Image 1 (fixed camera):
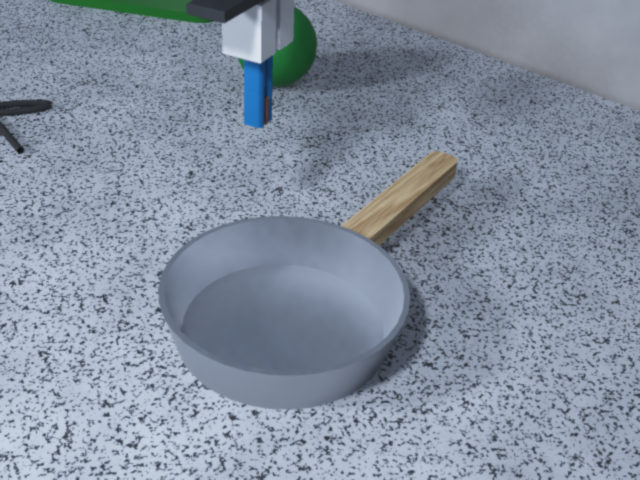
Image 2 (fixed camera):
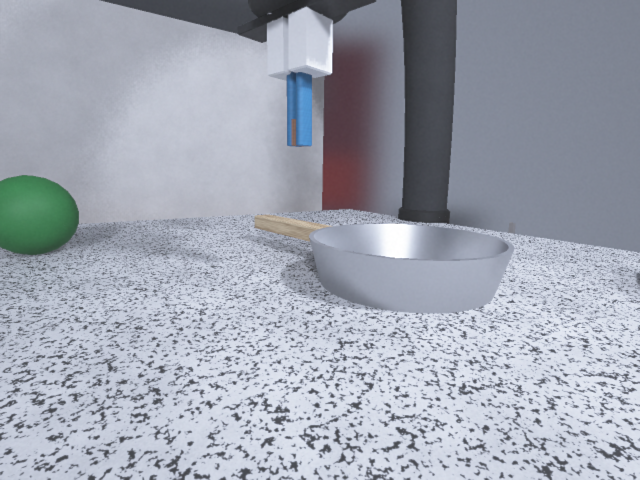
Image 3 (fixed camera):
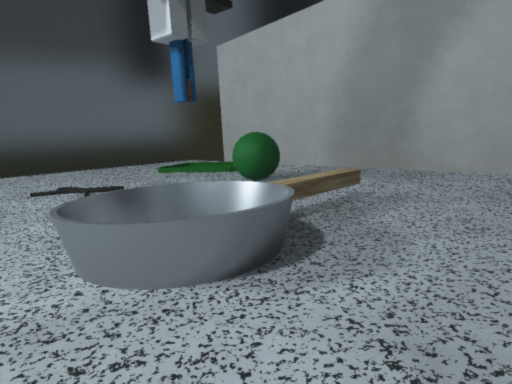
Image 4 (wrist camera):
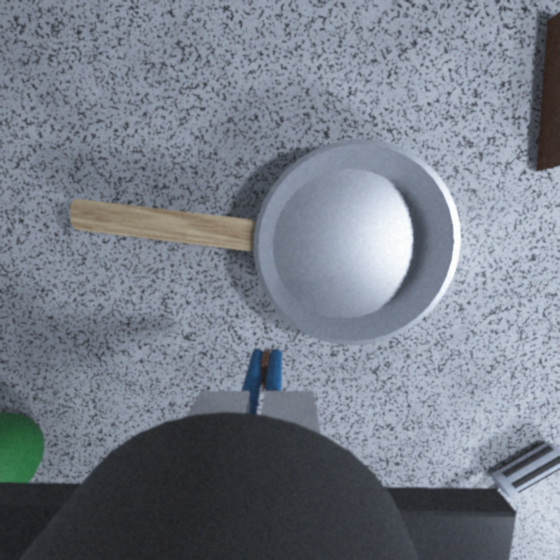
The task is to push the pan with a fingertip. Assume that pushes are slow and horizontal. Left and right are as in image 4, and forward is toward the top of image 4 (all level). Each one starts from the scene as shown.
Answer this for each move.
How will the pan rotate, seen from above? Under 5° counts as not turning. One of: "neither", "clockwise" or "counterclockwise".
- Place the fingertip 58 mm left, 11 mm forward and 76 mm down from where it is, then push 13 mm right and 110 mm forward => clockwise
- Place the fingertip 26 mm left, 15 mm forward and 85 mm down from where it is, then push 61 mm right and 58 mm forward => clockwise
